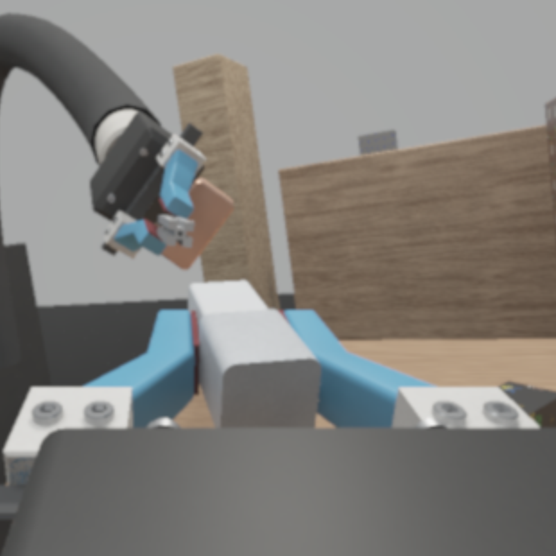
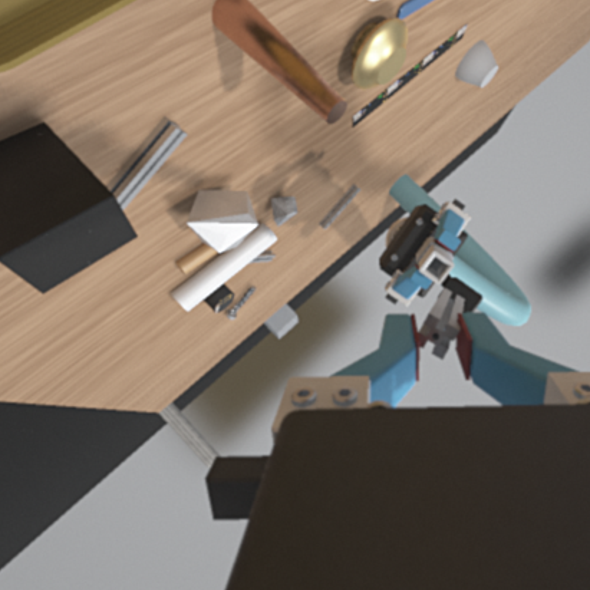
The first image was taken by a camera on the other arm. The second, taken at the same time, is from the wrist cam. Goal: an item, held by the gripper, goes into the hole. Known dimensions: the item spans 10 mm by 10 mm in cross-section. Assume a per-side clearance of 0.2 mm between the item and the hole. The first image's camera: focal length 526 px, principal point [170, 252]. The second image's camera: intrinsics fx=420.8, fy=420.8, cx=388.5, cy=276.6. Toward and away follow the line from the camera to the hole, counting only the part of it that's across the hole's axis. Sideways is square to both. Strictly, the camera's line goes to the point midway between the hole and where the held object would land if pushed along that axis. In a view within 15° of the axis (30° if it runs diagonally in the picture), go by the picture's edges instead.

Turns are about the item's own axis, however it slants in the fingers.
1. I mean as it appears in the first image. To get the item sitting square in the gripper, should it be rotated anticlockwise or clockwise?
Clockwise
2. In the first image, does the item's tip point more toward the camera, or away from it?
Toward
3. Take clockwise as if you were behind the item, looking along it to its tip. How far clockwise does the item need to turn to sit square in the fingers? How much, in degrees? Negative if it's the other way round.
-29
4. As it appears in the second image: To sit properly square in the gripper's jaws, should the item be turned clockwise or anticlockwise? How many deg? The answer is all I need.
29 degrees anticlockwise
